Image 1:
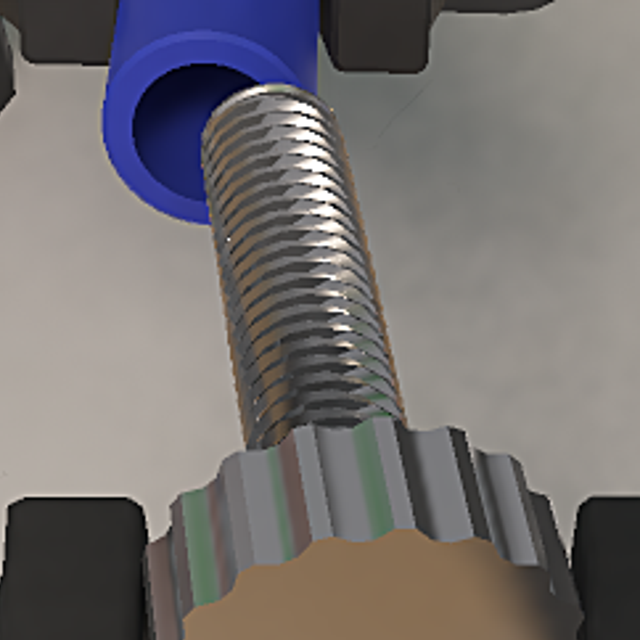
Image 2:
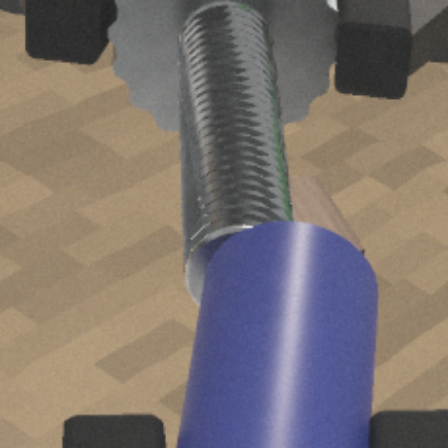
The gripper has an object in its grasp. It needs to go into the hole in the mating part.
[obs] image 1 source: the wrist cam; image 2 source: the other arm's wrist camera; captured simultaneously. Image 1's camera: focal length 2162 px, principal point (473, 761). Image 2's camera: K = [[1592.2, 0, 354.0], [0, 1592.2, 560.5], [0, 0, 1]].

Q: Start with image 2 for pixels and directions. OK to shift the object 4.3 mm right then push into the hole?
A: No. Tilt the object's tail end 7° right and 6° towards the camera, pivoting on its tip. Then make that move, and push it straight in.
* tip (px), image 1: (271, 142)
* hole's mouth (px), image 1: (209, 134)
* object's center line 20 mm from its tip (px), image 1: (306, 329)
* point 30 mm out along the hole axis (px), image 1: (186, 389)
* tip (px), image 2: (242, 277)
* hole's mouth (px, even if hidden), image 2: (291, 288)
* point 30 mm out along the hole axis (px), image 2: (314, 87)
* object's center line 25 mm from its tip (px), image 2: (231, 127)
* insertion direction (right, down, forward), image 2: [-0.05, 0.76, -0.65]
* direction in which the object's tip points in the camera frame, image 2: [0.09, 0.70, -0.71]
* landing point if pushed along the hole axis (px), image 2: (241, 284)
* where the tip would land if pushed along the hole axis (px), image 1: (271, 136)
